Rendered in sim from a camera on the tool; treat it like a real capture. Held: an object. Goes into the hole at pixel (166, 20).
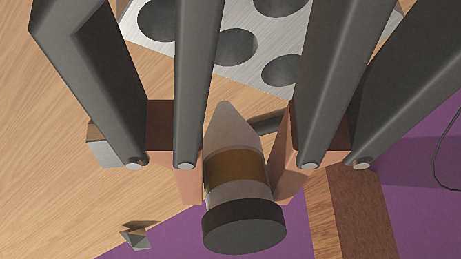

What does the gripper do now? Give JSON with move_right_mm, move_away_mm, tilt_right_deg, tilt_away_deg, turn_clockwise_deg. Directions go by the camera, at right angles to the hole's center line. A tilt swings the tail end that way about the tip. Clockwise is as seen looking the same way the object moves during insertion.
{"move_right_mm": -20.5, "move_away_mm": -17.1, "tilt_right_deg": 0, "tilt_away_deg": 7, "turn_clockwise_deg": 0}
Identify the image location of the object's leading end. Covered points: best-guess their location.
(223, 105)
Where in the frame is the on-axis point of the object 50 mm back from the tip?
(239, 206)
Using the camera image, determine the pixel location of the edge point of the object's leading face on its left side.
(216, 106)
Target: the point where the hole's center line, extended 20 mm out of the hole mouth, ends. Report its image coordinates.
(169, 56)
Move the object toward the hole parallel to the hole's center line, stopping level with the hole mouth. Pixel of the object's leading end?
(215, 43)
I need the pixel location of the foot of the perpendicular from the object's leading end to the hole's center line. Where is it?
(171, 86)
